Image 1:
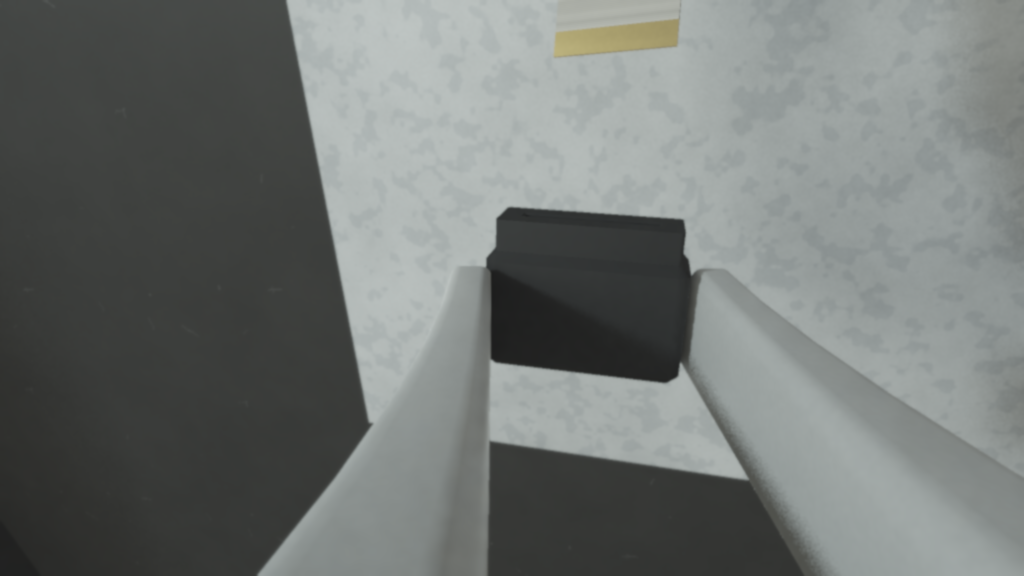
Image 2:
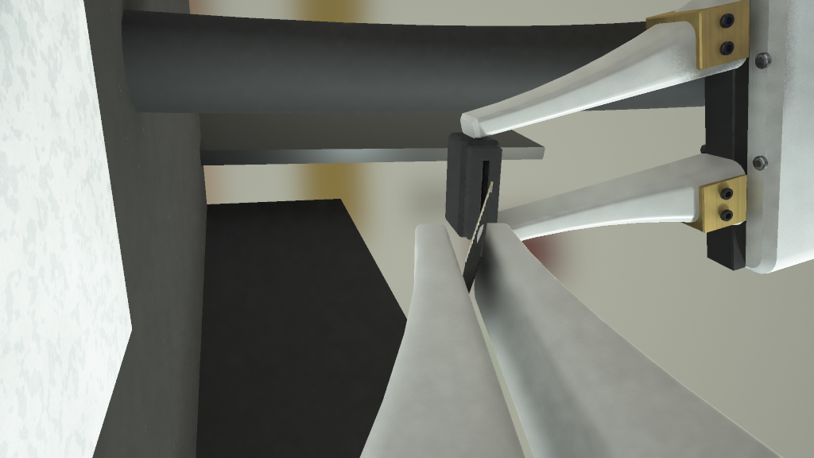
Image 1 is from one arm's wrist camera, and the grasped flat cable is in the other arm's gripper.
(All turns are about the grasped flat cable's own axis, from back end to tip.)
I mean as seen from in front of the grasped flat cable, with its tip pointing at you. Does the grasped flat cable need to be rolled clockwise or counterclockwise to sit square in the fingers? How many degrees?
clockwise, 14 degrees

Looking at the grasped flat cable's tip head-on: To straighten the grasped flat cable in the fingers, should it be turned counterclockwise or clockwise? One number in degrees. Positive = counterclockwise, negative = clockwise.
-14
